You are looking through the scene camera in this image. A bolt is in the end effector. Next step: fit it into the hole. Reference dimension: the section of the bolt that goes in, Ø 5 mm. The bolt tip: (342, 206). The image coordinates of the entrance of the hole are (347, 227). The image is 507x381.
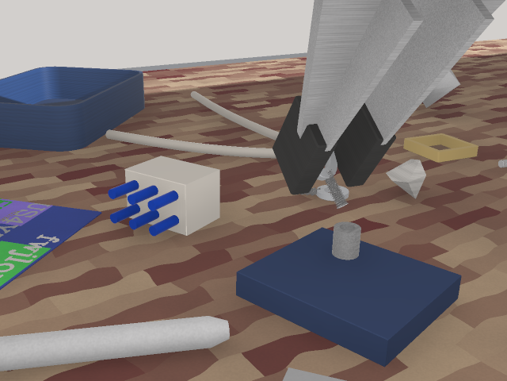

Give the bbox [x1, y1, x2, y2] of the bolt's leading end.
[337, 203, 348, 208]
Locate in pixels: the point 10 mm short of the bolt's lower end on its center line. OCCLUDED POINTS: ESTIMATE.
(331, 182)
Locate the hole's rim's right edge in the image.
(355, 228)
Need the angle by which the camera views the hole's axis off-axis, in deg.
66
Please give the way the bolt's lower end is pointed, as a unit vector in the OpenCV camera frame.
[0.43, 0.90, -0.03]
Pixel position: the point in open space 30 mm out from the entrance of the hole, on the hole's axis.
(353, 153)
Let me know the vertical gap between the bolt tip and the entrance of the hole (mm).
8.4
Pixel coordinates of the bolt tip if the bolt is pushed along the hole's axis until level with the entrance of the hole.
(341, 226)
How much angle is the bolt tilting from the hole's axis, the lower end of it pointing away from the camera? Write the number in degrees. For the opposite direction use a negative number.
-18
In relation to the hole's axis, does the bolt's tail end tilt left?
Yes
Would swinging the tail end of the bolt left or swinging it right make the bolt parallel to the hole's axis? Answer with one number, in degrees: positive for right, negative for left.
+30
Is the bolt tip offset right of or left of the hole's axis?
Left
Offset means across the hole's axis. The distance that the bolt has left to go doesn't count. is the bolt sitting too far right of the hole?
no
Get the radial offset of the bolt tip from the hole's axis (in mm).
2.5
